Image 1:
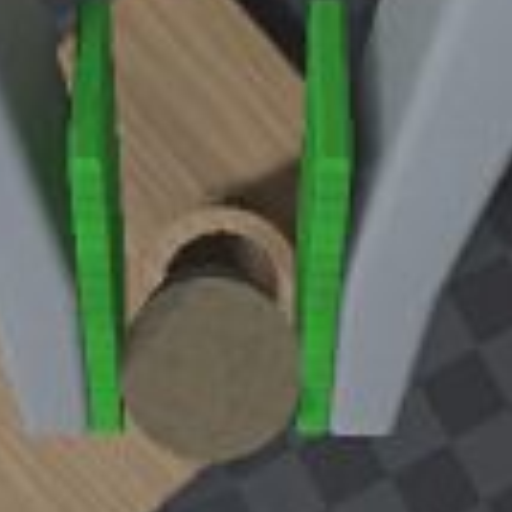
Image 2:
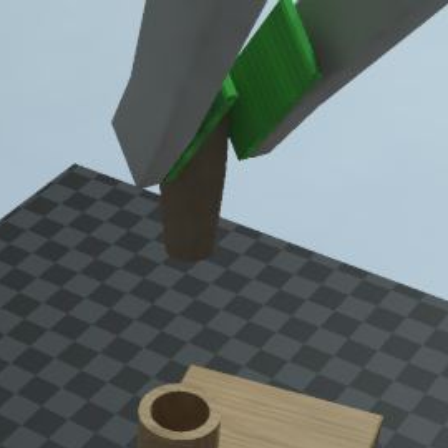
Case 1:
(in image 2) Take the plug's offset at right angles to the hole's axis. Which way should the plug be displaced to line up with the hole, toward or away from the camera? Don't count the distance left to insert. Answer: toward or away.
toward
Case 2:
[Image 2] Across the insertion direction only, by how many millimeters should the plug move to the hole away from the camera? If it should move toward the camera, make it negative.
-2 mm
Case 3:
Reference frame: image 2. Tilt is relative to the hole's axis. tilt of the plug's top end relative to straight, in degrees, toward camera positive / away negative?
-2°
